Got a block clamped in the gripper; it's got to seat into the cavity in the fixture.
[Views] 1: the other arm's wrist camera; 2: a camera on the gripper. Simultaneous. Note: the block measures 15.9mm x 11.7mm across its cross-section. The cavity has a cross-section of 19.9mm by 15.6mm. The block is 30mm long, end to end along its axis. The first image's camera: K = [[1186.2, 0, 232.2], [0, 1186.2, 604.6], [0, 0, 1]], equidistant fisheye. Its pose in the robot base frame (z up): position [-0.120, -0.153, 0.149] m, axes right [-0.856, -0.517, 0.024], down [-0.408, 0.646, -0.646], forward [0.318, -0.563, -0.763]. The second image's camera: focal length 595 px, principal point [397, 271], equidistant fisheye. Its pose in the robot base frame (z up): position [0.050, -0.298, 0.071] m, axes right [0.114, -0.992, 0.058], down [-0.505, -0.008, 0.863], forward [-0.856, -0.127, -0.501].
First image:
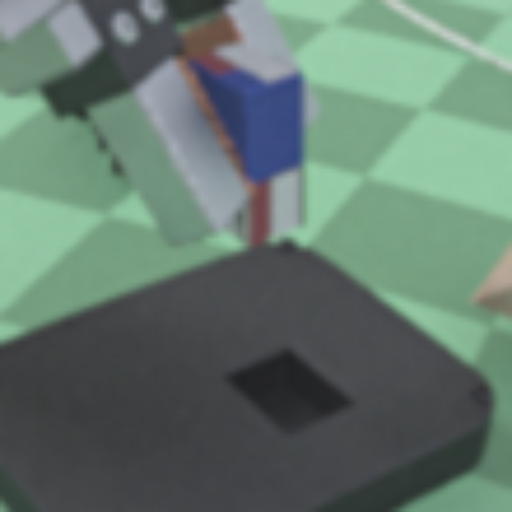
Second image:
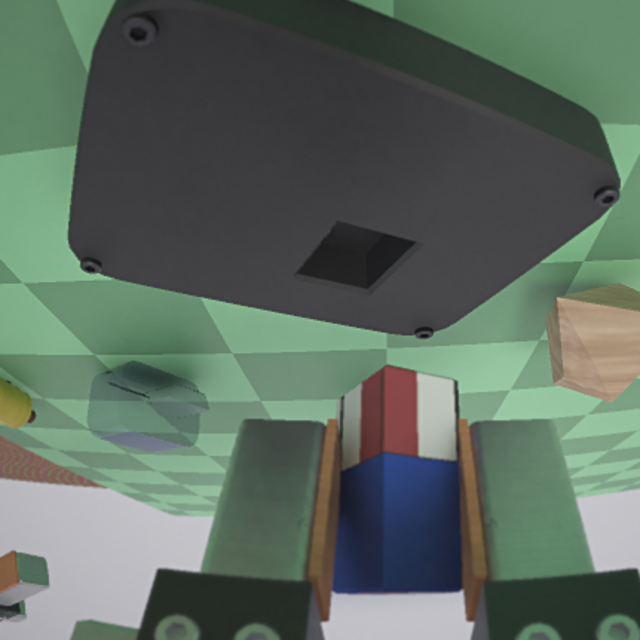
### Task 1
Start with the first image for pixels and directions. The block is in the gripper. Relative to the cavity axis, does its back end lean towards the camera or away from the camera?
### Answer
towards
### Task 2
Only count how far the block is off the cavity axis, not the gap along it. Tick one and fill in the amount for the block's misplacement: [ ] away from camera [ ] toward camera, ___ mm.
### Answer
Away from camera, 10 mm
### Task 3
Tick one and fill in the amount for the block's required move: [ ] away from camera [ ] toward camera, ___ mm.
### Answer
Toward camera, 10 mm
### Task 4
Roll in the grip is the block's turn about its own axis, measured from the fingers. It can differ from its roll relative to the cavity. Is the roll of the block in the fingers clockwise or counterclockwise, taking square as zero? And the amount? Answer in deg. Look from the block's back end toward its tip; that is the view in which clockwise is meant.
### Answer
clockwise, 29 degrees
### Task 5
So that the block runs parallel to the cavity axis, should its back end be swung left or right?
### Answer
right
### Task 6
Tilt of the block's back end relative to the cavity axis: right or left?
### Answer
left
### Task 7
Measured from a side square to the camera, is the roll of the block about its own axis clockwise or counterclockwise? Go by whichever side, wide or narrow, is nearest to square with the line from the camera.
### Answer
counterclockwise
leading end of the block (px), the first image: [248, 219]
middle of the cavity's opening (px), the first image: [289, 386]
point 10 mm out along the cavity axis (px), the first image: [292, 342]
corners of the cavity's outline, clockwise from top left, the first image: [222, 372], [289, 344], [357, 400], [288, 431]
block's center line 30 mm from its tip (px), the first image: [244, 64]
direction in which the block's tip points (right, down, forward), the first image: [0.03, 0.62, 0.79]
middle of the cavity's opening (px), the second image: [354, 262]
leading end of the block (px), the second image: [394, 388]
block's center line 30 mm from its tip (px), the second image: [394, 594]
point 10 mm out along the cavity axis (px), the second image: [356, 309]
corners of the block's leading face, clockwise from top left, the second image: [341, 396], [386, 364], [451, 378], [401, 407]
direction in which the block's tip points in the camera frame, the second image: [0.00, -0.85, 0.53]
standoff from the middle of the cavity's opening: 29 mm
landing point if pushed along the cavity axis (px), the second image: [385, 224]
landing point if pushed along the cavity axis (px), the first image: [243, 351]
